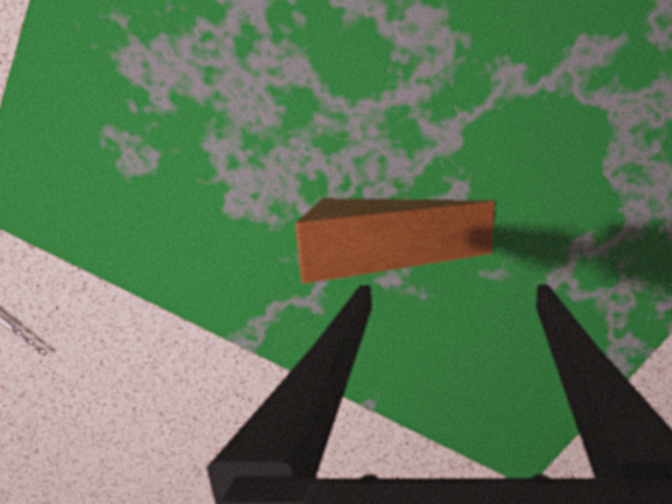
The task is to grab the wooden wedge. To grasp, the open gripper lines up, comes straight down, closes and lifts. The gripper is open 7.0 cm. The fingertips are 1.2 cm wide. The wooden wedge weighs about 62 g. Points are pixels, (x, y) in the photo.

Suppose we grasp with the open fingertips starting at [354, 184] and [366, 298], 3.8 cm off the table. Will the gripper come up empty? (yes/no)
yes
